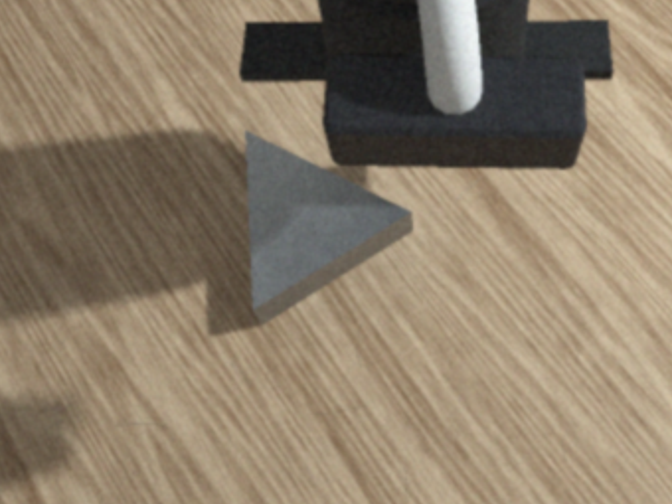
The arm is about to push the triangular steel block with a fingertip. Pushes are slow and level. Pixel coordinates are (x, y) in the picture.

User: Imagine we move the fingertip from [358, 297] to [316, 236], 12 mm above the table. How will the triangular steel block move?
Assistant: It slides along with almost no turn.
